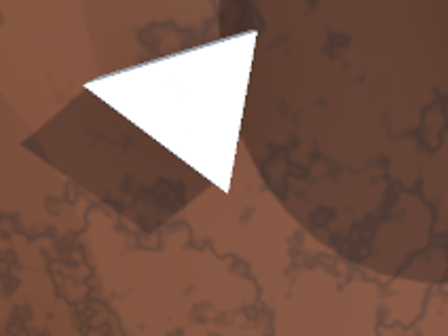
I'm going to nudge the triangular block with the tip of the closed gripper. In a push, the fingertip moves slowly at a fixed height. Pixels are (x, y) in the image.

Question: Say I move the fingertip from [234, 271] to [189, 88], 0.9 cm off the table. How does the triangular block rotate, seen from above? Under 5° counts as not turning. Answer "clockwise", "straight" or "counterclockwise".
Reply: counterclockwise
